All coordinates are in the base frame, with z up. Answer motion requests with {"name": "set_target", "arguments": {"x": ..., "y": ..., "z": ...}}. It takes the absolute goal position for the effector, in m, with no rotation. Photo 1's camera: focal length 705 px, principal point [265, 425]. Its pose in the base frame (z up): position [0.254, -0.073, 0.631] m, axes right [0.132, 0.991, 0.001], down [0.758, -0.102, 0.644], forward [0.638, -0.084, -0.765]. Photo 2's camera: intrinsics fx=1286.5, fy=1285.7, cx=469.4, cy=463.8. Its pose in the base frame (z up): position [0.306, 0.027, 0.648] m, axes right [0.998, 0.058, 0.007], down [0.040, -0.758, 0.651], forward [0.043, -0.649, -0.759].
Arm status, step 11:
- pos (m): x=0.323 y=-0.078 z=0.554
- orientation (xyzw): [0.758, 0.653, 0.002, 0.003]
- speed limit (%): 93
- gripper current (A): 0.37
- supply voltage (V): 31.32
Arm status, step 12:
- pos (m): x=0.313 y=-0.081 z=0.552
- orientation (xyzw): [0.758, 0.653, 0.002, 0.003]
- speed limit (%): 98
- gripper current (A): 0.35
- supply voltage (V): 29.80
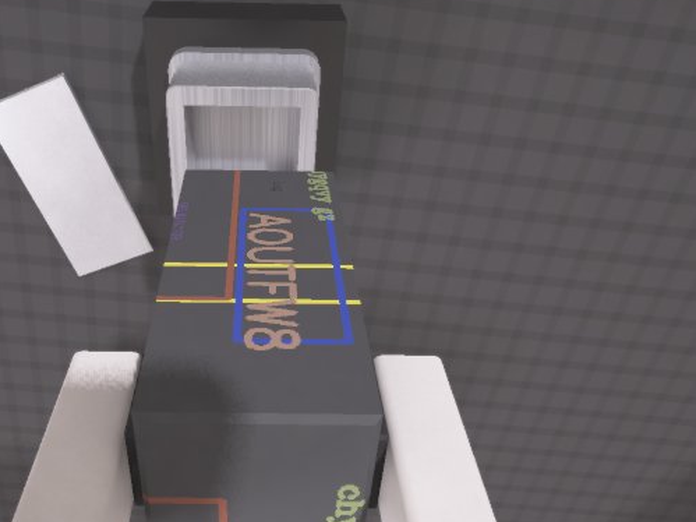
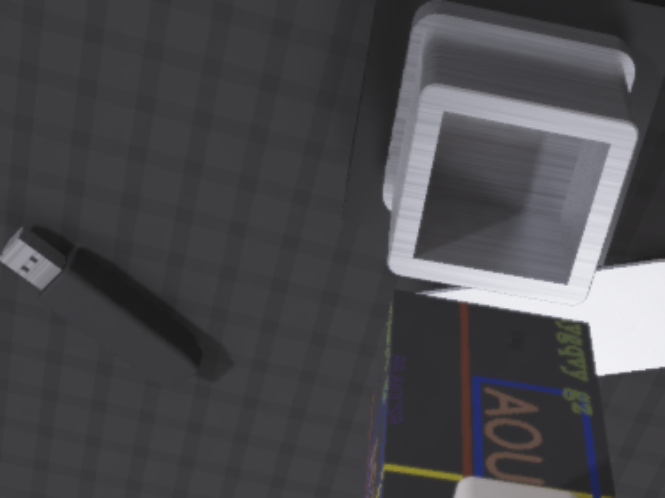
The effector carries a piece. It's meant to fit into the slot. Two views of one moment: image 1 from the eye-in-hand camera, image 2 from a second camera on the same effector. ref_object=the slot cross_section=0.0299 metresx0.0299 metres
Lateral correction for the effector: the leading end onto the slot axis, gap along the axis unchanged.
{"name": "set_target", "arguments": {"x": 0.320, "y": -0.087, "z": 0.552}}

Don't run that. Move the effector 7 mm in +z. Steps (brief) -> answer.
Now at x=0.313 y=-0.081 z=0.552
Move by x=0.000 y=0.000 z=0.007
x: 0.313 + 0.000 = 0.313
y: -0.081 + 0.000 = -0.081
z: 0.552 + 0.007 = 0.559
Answer: {"name": "set_target", "arguments": {"x": 0.313, "y": -0.081, "z": 0.559}}

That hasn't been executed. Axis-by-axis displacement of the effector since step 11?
x=-0.010 y=-0.003 z=-0.002

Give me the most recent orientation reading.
[0.758, 0.653, 0.002, 0.003]

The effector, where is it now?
x=0.313 y=-0.081 z=0.552
